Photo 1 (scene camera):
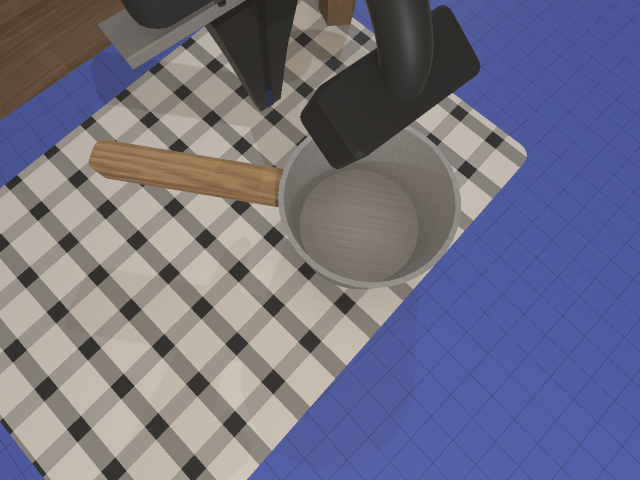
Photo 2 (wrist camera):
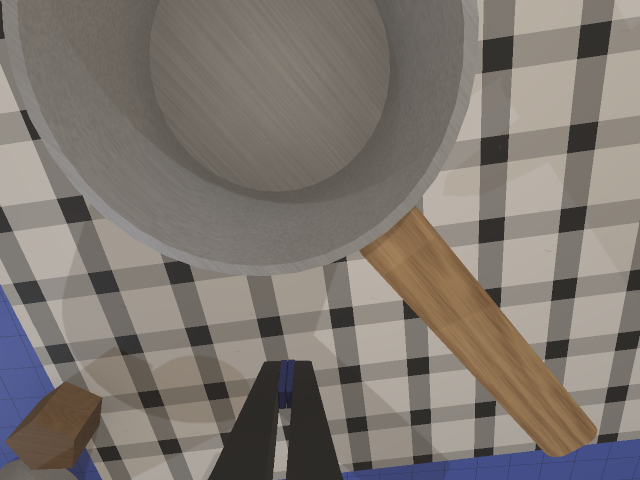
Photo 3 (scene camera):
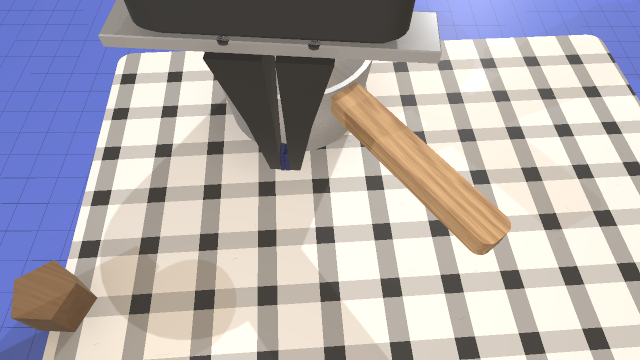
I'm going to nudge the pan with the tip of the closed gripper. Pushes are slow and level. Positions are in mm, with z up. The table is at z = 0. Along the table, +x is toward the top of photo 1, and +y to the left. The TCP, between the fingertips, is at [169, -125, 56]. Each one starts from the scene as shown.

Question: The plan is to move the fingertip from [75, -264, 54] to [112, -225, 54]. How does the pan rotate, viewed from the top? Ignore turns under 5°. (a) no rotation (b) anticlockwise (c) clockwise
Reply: b

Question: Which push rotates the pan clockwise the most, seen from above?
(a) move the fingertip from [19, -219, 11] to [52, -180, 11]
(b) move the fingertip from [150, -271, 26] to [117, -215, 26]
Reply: (a)

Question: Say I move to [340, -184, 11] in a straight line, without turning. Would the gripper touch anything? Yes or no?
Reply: Yes

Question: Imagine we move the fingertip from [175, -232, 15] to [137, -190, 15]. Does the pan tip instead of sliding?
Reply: No.

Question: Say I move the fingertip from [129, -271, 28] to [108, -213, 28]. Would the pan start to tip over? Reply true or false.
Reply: false

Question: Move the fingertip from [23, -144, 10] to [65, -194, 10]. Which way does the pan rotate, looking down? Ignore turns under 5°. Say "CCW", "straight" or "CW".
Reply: CCW

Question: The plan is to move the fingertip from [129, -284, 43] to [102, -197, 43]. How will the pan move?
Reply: It slides along with almost no turn.
